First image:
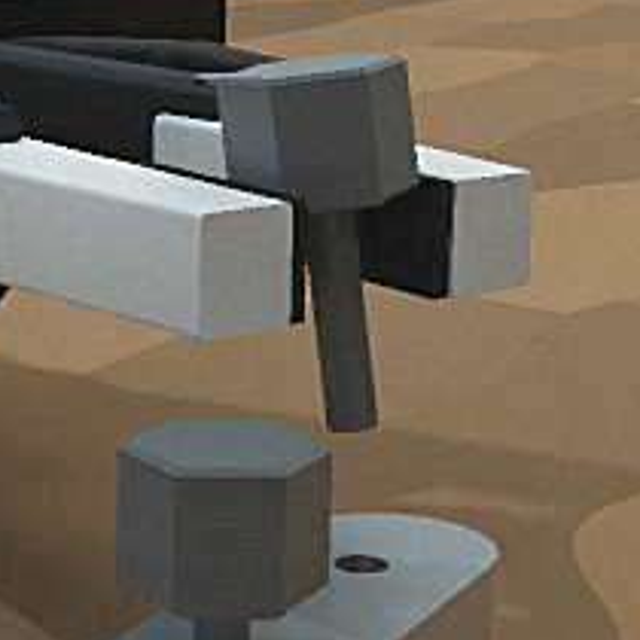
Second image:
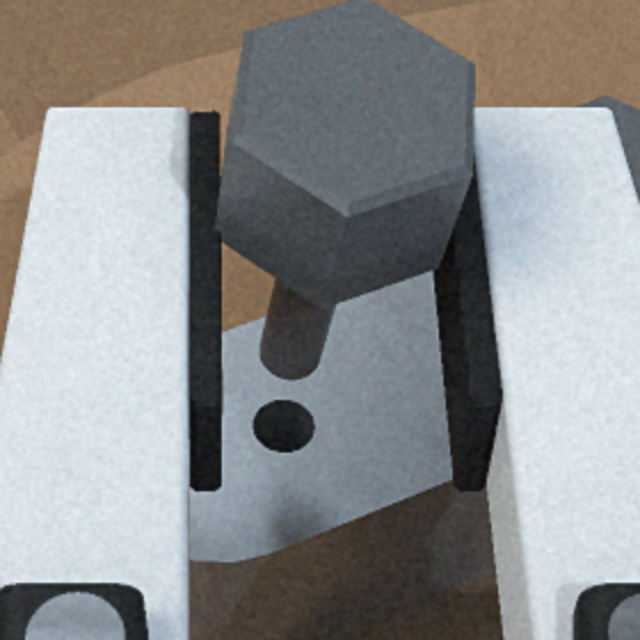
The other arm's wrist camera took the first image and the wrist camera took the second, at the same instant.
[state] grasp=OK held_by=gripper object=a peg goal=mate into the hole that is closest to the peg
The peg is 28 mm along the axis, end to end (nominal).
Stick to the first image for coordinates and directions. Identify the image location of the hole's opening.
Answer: (361, 564)
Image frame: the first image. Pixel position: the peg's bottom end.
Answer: (353, 426)
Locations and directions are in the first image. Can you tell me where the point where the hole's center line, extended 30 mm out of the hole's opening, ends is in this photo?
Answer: (372, 183)
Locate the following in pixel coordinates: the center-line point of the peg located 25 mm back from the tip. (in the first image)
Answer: (315, 107)
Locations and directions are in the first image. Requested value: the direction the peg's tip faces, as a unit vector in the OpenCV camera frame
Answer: [0.12, 0.99, 0.11]
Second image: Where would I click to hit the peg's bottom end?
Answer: (289, 352)
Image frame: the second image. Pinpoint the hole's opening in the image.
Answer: (283, 425)
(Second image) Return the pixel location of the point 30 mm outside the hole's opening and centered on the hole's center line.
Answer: (299, 139)
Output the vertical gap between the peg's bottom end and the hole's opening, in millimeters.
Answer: 10.7 mm
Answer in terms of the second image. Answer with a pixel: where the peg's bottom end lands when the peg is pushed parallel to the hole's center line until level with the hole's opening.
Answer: (284, 442)
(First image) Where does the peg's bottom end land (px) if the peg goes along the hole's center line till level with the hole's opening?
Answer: (349, 559)
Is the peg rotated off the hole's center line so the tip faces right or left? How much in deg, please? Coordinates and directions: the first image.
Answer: Right, 8.3°
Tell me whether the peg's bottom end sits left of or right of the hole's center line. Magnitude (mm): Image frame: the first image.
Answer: Left, 1.0 mm
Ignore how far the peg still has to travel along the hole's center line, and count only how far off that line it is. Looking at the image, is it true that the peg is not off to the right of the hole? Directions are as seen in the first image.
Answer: Yes
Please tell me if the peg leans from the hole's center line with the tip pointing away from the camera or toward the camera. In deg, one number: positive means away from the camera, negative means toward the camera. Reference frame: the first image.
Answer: -1.3
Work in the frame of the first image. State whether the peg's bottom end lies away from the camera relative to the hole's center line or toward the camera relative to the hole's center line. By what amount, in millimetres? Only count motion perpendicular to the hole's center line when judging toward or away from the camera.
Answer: Away, 1.0 mm
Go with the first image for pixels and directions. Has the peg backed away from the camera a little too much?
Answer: Yes
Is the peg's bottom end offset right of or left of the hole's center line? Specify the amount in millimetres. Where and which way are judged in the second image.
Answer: Right, 0.1 mm
